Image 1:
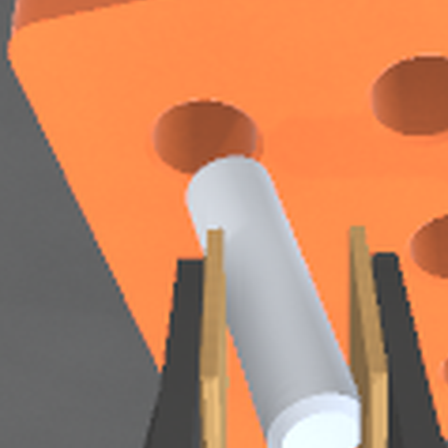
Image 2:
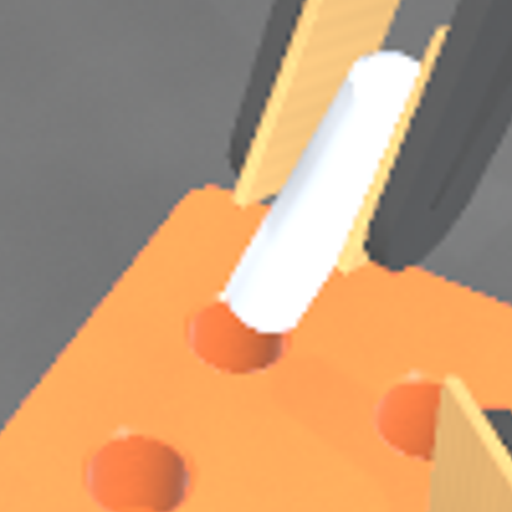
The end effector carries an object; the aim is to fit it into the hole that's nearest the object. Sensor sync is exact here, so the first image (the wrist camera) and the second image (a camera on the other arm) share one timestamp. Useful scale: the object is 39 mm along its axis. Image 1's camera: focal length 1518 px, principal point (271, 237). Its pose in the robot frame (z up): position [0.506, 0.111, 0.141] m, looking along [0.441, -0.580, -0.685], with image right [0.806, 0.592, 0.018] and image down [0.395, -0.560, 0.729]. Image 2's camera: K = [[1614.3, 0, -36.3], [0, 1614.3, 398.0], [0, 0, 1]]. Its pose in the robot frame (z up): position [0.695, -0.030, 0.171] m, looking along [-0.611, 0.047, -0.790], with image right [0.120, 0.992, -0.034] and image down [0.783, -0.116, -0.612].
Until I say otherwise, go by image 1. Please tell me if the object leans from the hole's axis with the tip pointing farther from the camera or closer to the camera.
Farther
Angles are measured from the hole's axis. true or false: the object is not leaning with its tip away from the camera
false
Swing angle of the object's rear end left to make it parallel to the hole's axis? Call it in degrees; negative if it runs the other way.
13
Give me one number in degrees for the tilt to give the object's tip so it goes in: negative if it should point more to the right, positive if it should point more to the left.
-13°
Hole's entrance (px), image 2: (237, 331)
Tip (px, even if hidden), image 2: (260, 305)
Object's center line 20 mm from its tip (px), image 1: (270, 305)
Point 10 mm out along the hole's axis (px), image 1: (203, 208)
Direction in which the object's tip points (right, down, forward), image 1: [-0.24, -0.62, 0.75]
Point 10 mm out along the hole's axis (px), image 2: (246, 277)
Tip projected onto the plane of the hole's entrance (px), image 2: (254, 341)
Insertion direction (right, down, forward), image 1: [-0.02, -0.73, 0.68]
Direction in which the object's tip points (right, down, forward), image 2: [-0.21, 0.54, 0.82]
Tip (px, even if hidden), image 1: (226, 185)
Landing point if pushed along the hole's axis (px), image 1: (227, 142)
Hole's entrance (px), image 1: (204, 144)
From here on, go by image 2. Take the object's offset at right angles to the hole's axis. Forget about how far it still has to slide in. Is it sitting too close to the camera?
Yes
